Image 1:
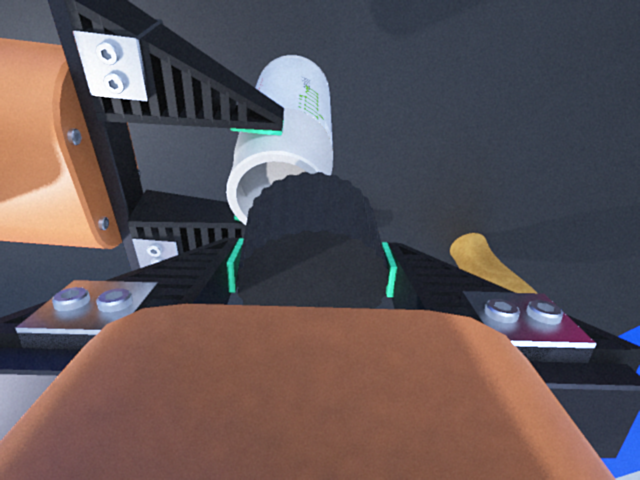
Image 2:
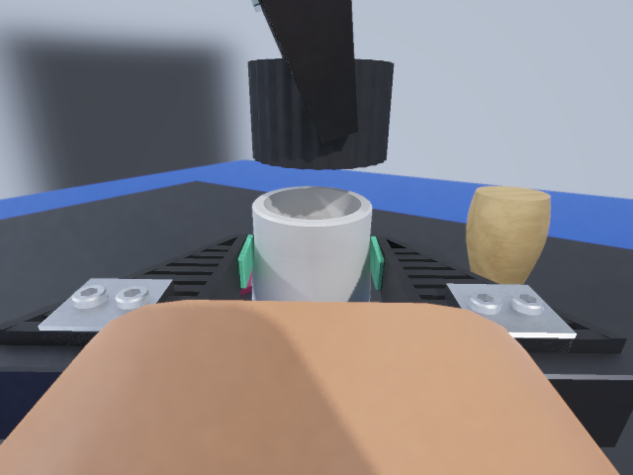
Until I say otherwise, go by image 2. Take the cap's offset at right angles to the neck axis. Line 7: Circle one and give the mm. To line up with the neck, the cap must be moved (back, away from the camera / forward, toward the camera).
Forward, toward the camera, 11.8 mm
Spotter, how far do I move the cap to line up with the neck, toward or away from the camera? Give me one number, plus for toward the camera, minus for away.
+11.8 mm
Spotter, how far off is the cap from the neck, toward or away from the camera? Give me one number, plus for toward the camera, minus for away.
-11.8 mm
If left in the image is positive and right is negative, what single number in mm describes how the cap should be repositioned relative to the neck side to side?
+2.1 mm
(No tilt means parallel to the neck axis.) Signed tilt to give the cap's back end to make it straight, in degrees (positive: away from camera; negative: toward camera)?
-2°
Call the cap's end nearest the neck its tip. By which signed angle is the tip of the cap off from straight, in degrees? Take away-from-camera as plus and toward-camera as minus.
-2°
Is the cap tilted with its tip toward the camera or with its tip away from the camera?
It's tilted 2° with its tip toward the camera.
